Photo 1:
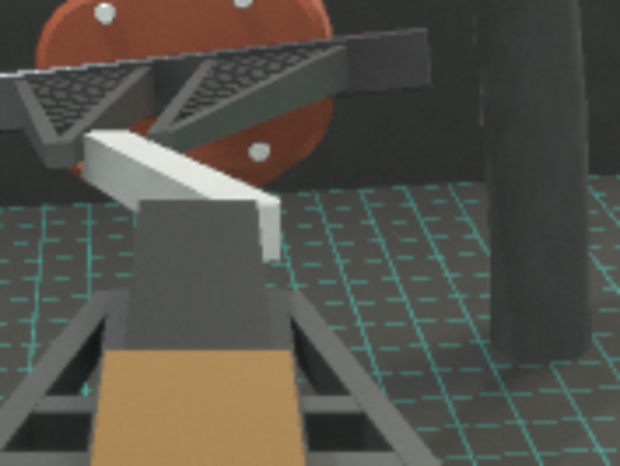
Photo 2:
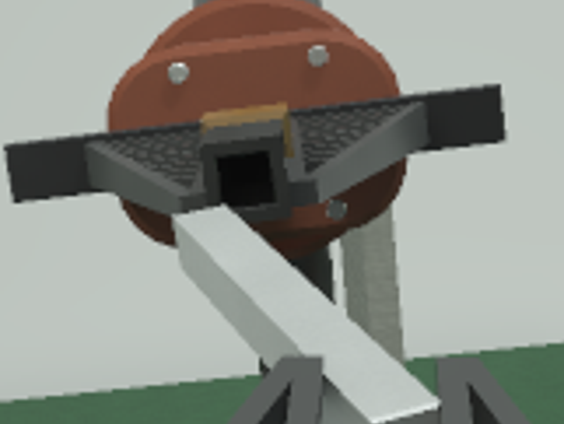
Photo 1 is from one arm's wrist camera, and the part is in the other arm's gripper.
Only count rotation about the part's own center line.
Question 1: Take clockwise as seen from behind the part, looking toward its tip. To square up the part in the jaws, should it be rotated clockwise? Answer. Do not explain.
Yes
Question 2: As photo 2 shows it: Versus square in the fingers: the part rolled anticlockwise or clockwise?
Anticlockwise
